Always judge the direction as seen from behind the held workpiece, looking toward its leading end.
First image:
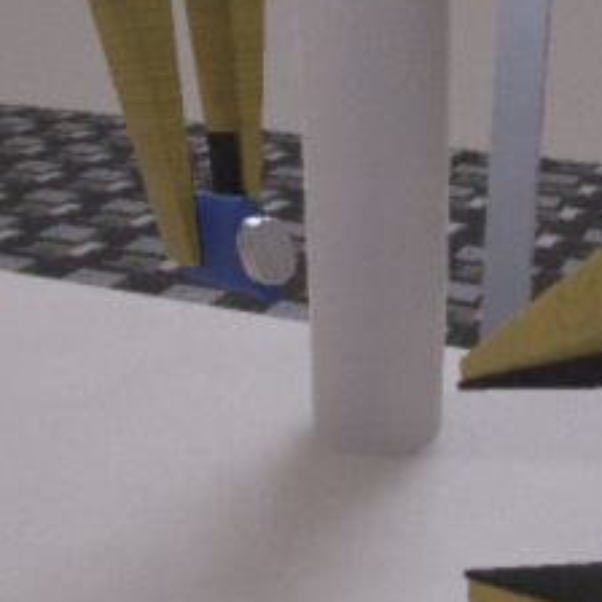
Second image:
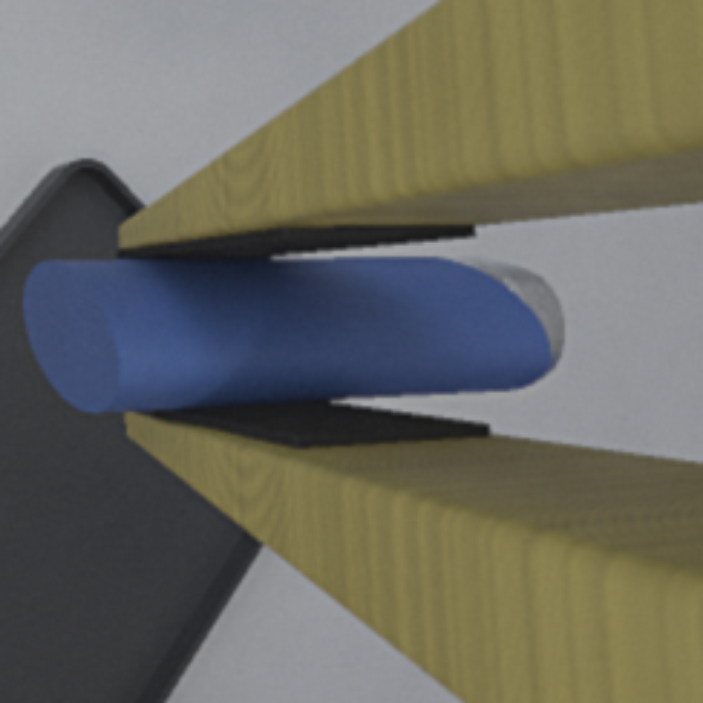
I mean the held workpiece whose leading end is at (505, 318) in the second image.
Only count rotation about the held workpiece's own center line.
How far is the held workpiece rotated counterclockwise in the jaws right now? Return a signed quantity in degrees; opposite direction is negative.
-13
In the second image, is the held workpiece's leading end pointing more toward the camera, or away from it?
Away
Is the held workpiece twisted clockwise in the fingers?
Yes
